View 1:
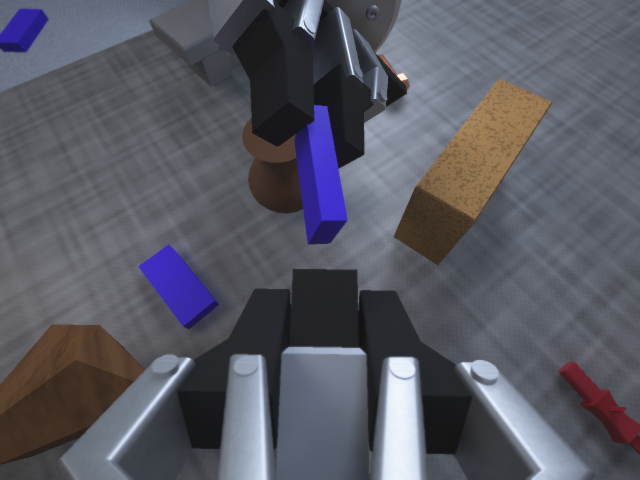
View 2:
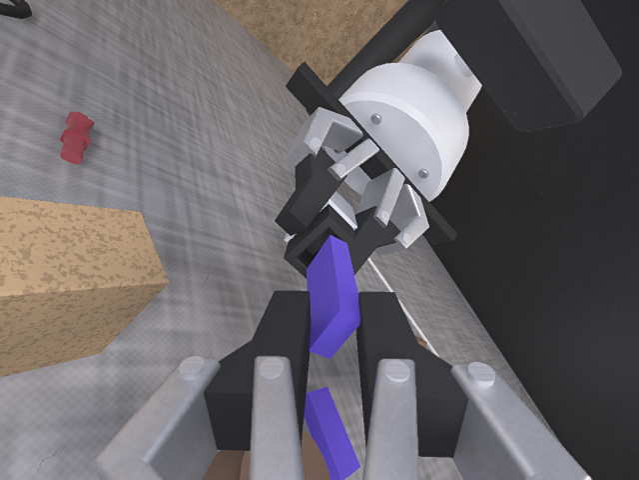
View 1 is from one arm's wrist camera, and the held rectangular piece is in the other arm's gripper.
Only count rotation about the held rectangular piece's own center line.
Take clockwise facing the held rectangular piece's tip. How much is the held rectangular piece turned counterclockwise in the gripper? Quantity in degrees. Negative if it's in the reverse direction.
31
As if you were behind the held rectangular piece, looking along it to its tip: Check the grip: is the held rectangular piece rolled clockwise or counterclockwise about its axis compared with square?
clockwise
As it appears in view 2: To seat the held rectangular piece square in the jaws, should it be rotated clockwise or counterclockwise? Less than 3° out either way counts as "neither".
counterclockwise
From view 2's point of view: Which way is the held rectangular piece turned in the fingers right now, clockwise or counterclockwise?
clockwise
